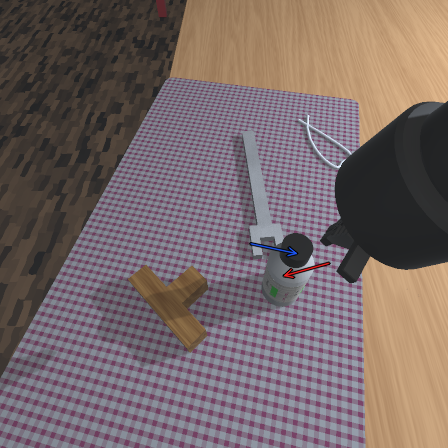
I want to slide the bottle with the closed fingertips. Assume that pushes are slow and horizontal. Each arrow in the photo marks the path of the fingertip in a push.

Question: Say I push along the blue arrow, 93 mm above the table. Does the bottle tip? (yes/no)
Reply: yes
